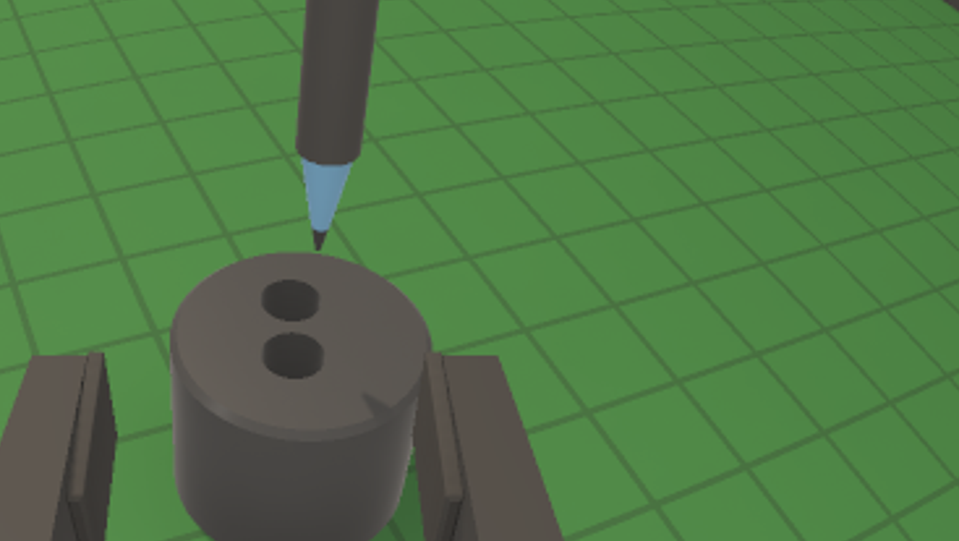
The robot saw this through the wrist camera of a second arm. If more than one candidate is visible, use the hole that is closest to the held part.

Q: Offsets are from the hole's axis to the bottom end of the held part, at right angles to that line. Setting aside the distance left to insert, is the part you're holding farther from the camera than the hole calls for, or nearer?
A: Farther
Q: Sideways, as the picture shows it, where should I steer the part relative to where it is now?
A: Further left
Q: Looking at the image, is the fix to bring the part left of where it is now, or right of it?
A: The fix is to bring it left.
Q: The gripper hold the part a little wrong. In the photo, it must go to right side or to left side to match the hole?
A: Left side
